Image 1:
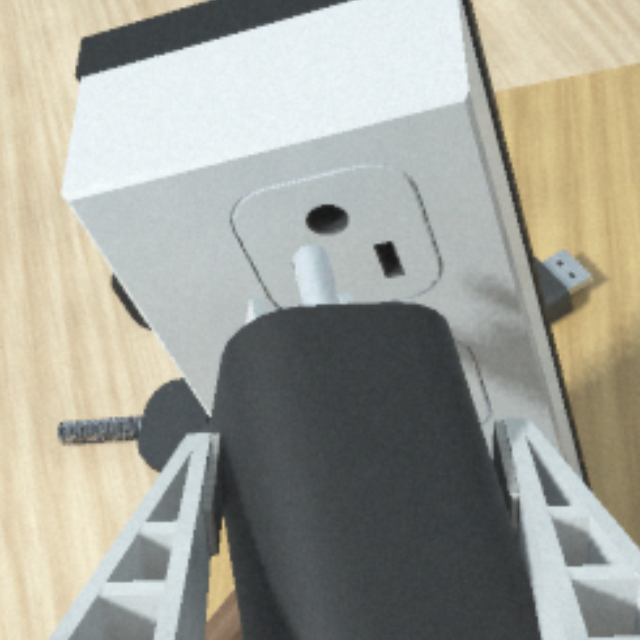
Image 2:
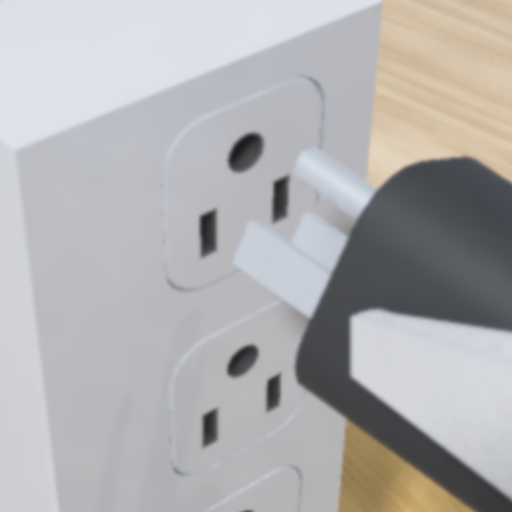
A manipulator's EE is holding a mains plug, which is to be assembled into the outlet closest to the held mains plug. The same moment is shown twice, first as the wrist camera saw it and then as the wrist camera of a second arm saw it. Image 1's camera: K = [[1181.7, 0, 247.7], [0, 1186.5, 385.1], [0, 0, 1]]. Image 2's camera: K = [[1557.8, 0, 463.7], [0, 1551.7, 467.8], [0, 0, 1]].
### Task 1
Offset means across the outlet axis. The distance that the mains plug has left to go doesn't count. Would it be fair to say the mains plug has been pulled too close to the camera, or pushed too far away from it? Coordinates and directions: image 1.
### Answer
pulled

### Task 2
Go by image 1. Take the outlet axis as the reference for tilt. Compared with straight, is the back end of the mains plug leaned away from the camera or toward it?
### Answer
Away from the camera

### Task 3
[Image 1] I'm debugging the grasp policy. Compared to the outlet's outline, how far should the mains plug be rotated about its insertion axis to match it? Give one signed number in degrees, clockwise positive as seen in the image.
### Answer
-27°

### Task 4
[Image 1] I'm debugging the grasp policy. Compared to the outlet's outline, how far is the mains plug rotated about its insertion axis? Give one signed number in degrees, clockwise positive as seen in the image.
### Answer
27°

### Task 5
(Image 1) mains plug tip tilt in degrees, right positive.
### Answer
-10

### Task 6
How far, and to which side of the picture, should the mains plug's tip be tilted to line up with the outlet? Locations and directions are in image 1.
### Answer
10° to the right

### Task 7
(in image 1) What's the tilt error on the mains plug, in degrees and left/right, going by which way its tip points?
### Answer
10° left

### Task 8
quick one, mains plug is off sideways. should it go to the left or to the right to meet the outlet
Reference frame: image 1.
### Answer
to the right

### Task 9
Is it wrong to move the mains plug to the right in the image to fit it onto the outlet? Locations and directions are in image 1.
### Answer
No

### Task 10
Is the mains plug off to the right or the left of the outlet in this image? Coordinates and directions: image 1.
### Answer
The left
